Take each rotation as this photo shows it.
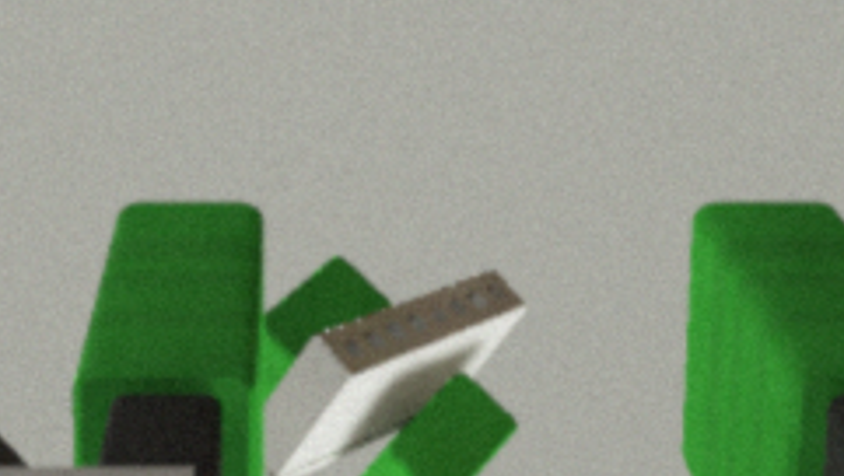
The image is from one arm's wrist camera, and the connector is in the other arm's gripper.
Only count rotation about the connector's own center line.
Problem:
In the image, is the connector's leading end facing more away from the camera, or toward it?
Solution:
toward
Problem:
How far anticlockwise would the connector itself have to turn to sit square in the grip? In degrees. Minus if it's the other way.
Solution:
+13
